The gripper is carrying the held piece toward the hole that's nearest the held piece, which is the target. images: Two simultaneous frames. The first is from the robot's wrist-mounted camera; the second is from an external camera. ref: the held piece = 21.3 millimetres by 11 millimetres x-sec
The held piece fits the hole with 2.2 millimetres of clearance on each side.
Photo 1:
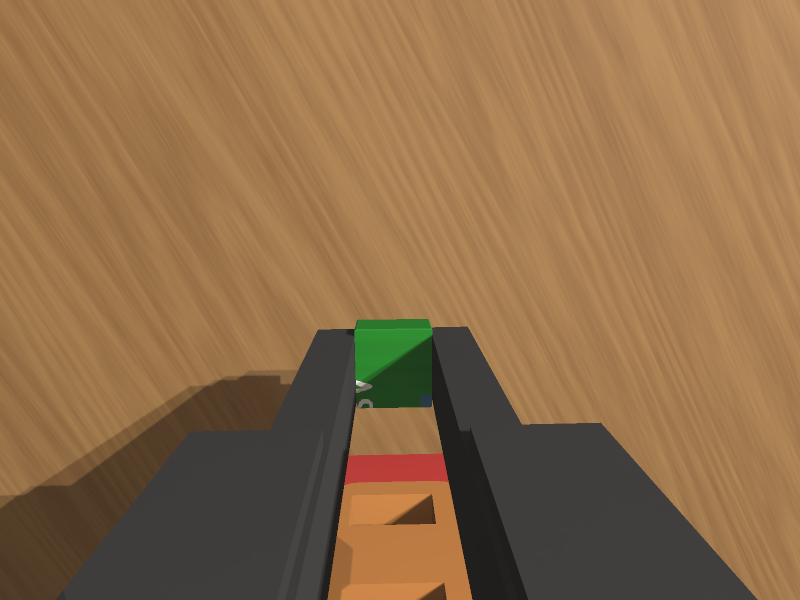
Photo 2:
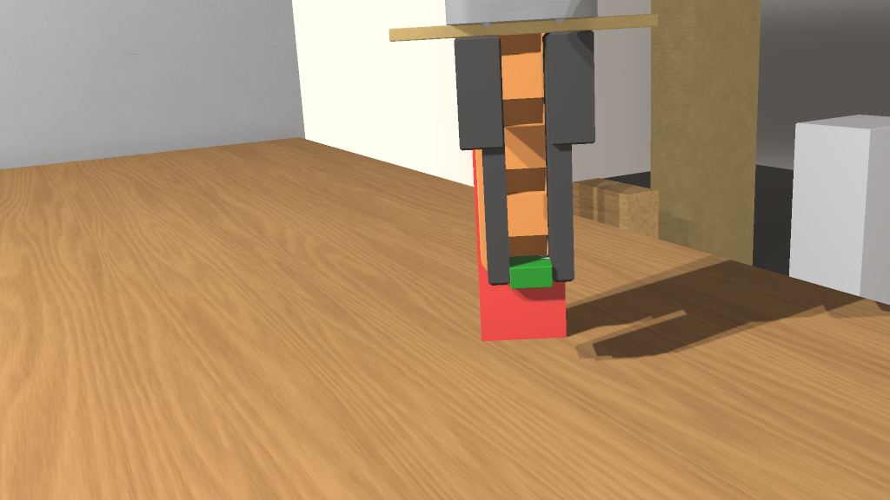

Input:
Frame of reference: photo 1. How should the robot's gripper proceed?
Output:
It's lined up and straight, so guide it straight in.
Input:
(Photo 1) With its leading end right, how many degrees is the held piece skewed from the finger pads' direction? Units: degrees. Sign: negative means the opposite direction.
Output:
-0.4
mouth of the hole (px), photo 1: (392,508)
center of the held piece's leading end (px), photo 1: (394,400)
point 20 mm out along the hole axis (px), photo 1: (391,449)
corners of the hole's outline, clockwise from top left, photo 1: (351,495), (431,493), (436,523), (348,525)
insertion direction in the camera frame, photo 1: [0.01, 0.98, 0.21]
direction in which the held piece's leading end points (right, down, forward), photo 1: [0.01, 0.98, 0.21]
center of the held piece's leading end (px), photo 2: (528,265)
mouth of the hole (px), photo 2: (525,248)
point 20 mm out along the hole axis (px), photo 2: (528,258)
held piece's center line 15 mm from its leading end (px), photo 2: (530,273)
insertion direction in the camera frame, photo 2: [0.01, -0.25, 0.97]
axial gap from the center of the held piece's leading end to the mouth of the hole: 36 mm
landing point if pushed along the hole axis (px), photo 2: (523,248)
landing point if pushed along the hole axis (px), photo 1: (395,509)
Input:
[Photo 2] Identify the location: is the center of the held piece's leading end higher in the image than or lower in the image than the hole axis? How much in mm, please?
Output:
0 mm
